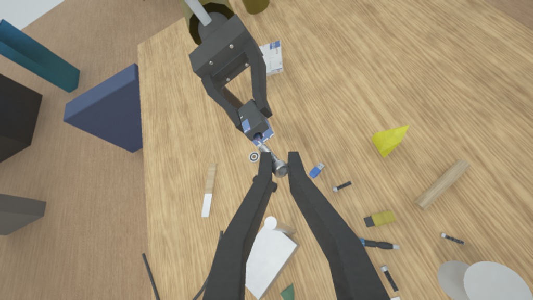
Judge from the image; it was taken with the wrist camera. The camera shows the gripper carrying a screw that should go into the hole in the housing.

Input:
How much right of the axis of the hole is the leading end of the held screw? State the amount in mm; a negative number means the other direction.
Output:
-0.2

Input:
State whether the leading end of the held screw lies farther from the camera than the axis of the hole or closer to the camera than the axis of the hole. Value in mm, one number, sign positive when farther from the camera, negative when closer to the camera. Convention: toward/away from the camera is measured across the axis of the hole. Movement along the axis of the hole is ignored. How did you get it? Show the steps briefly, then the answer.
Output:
Tip at (262, 147), hole at (258, 136)
Gap along the axis ≈ 33.9 mm
Pushed straight in, it lands at (254, 127)
Its miss has a component of 9.7 px closer to the camera
Scale that way ≈ 0.87 px/mm
Offset = 9.7 / 0.87 = 11.1 mm
Answer: -11.1

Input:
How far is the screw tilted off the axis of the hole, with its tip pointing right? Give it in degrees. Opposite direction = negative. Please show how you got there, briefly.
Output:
Tip at (262, 147)
30 mm back along its center line: (279, 168)
If it were straight, that would be at (270, 170)
The difference has a component of 9.1 px right
At about 1.37 px/mm, that's 9.1 / 1.37 = 6.6 mm
Its back end leans asin(6.6 / 30) = 13° that way, so its tip points left
Answer: -13
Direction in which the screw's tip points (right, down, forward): [-0.44, -0.51, 0.74]
